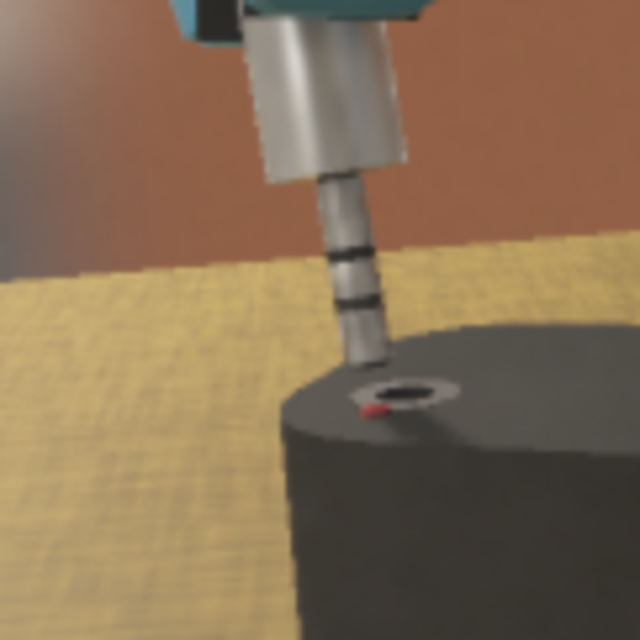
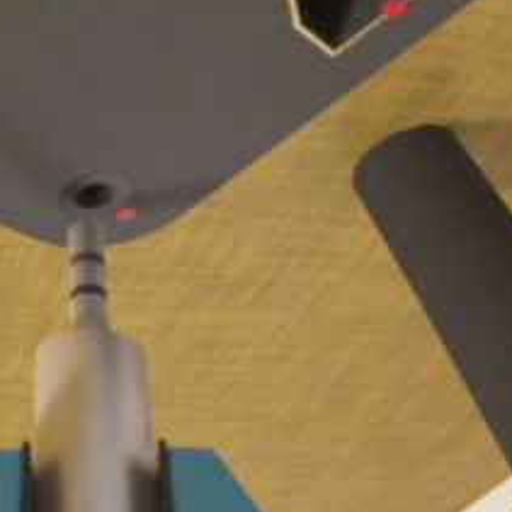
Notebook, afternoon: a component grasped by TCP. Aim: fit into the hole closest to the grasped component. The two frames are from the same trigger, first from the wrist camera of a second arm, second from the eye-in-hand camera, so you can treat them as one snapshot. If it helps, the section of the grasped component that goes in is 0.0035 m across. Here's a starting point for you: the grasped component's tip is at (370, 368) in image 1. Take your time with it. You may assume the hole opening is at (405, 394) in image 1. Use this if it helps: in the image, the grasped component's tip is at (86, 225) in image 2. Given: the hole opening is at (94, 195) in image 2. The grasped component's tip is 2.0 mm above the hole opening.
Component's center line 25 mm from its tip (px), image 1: (312, 20)
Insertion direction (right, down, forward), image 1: [0.07, 0.97, 0.22]
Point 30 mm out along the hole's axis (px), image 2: (187, 504)
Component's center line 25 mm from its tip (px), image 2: (95, 486)
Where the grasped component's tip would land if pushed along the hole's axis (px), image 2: (81, 209)
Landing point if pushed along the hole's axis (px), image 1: (372, 395)
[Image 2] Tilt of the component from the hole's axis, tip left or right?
Right
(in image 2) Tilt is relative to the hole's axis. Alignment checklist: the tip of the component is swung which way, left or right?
right
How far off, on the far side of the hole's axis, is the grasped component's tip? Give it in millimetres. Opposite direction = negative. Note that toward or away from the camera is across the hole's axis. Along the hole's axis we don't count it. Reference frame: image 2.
1.8
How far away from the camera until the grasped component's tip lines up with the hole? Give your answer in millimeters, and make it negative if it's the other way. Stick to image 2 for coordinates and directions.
-1.8
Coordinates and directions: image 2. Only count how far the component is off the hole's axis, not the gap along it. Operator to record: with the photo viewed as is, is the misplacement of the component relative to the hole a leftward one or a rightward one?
Leftward
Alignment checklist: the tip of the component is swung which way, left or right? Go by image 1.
right
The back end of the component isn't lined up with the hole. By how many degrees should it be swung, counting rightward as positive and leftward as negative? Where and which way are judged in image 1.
+5°
